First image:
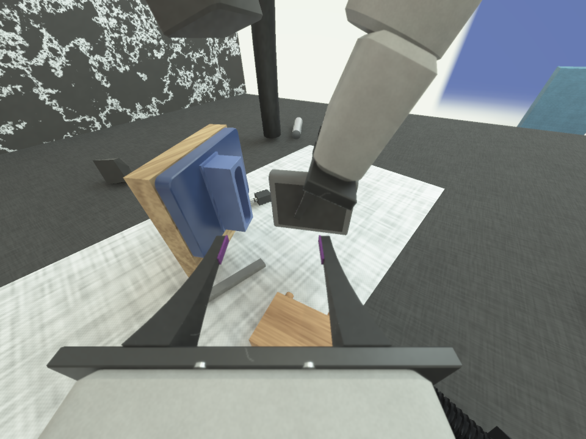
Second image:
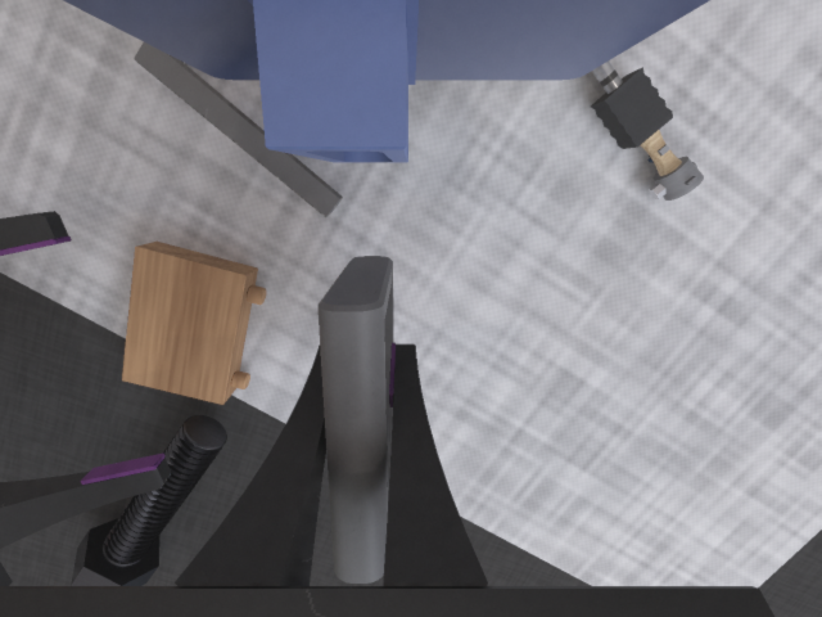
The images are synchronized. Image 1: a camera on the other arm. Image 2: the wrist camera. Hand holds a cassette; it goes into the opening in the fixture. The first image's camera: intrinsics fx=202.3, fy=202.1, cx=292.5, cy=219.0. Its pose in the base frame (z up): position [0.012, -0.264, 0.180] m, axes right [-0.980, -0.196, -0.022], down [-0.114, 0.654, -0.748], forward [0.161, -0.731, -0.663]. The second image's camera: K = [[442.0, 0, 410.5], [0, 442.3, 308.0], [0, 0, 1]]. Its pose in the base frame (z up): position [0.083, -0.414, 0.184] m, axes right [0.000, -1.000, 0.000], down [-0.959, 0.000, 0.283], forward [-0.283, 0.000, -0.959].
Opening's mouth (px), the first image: [243, 197]
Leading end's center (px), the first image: [273, 200]
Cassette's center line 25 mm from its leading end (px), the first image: [301, 203]
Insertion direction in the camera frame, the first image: [-0.98, -0.11, 0.16]
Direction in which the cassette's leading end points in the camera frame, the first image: [-0.98, -0.11, 0.16]
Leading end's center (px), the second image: [363, 274]
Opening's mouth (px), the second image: [359, 158]
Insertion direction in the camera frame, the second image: [0.00, -0.96, -0.28]
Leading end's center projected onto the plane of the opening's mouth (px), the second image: [359, 158]
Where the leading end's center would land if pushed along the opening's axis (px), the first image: [243, 197]
